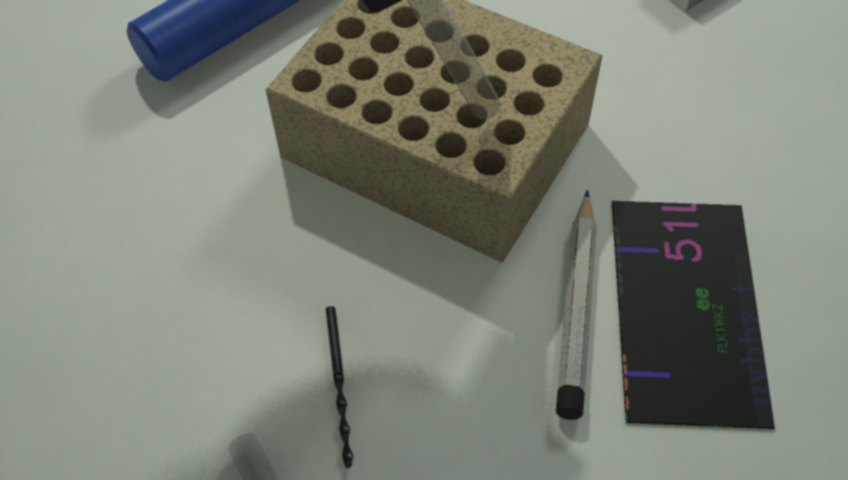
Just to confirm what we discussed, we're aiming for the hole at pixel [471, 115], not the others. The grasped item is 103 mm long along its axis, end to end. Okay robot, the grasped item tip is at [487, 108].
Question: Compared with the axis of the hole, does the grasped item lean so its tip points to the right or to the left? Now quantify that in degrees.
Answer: Right, 21 degrees
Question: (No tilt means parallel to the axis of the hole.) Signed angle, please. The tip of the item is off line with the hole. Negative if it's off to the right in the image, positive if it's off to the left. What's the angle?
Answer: -21°
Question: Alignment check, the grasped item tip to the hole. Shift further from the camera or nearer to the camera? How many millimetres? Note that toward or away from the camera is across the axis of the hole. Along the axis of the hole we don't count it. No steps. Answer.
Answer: Further, 4.0 mm
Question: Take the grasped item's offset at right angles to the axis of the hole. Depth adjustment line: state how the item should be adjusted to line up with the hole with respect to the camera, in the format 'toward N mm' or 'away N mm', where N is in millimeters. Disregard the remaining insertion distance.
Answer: away 4.0 mm
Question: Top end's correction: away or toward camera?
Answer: away
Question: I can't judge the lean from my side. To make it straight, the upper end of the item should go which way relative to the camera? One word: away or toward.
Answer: away
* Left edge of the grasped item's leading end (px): [475, 110]
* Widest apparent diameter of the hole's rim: 31 px
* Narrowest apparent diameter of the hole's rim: 24 px
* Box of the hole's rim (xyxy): [456, 103, 487, 127]
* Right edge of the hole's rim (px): [487, 116]
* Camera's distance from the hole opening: 40.2 cm
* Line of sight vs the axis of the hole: 40 degrees
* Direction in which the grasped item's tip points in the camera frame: [0.38, 0.47, 0.80]
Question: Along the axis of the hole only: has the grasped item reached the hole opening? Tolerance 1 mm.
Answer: No
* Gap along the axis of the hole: 9.6 mm
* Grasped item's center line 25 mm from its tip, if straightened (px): [490, 64]
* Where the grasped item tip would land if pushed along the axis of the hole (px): [486, 123]
